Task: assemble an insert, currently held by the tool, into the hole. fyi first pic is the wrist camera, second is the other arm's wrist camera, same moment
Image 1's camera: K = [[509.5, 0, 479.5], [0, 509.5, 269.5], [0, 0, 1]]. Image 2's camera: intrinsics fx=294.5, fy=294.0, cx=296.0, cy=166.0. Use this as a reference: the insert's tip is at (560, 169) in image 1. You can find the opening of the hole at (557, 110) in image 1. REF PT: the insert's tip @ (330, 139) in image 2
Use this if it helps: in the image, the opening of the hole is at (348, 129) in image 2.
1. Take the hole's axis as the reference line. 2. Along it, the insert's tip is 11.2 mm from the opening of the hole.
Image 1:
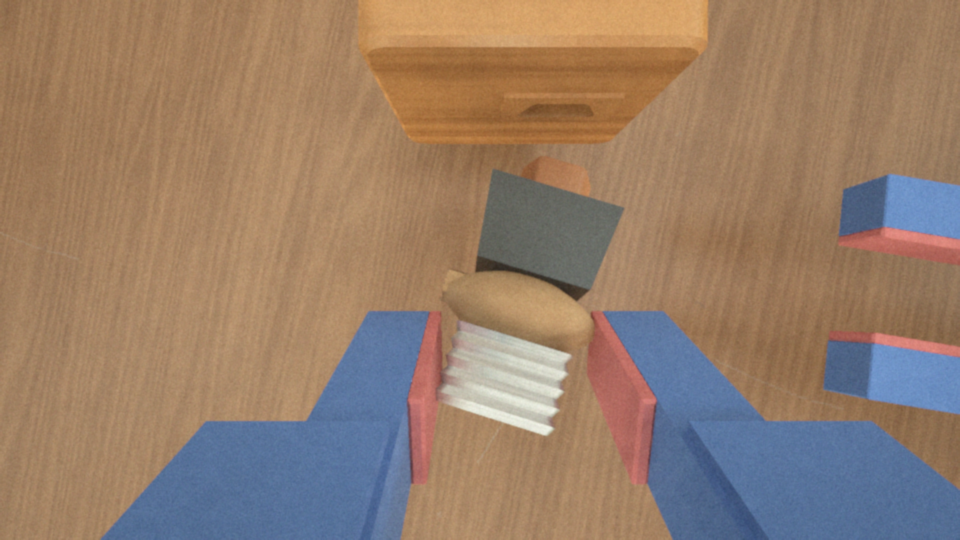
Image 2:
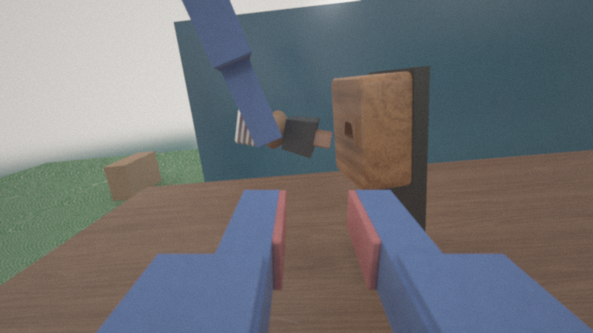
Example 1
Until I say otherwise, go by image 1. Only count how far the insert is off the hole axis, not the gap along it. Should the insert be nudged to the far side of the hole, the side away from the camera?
No

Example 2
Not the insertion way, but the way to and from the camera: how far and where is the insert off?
4 mm too far from the camera

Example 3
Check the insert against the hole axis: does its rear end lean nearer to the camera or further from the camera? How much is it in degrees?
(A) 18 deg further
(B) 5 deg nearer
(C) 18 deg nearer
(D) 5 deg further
C

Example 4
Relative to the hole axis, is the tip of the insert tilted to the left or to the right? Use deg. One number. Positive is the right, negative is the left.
14

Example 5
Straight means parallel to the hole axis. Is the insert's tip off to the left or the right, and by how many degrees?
The right, 14°
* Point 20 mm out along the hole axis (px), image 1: (557, 208)
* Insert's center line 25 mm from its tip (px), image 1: (528, 278)
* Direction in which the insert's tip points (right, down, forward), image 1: [0.29, -0.92, 0.25]
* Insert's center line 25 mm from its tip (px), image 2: (288, 131)
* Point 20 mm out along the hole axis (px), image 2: (314, 134)
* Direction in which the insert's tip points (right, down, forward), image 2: [0.98, 0.19, -0.09]
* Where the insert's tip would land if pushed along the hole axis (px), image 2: (349, 137)
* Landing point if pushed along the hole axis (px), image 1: (560, 116)
